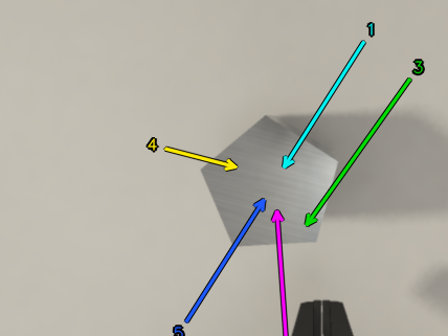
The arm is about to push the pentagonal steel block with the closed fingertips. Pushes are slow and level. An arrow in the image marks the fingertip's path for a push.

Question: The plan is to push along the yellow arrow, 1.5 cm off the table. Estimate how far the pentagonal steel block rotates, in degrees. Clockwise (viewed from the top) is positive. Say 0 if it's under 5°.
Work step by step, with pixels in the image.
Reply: The push goes from [166, 148] to [235, 166].
In the image, it goes mostly right.
The center of mass is at [276, 179].
The push's line passes through the center of mass.
Pushing right, through the center of mass, slides it with almost no turn.
Answer: 0
